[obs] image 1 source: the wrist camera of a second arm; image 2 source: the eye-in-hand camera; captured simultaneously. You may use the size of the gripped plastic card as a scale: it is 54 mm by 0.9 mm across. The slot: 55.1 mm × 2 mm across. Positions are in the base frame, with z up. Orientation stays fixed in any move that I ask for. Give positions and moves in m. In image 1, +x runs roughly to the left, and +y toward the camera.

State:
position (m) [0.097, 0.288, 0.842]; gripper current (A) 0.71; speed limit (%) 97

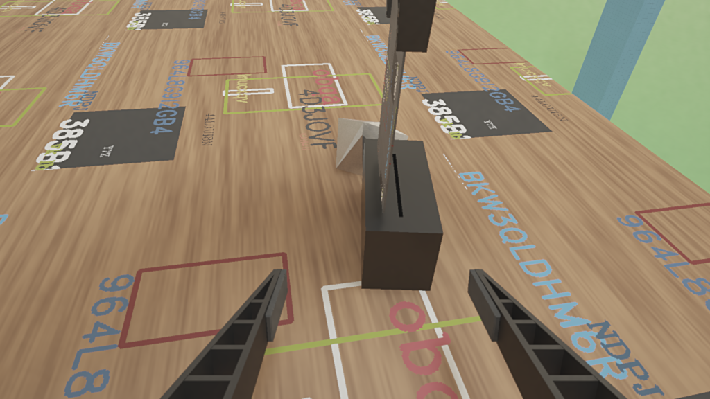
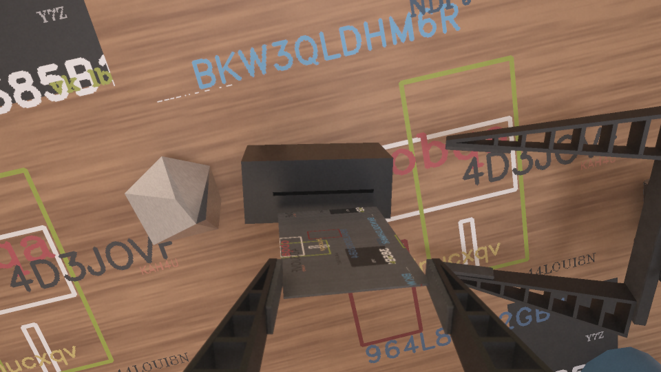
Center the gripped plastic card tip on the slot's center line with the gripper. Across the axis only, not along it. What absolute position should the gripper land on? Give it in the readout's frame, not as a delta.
[0.088, 0.286, 0.842]
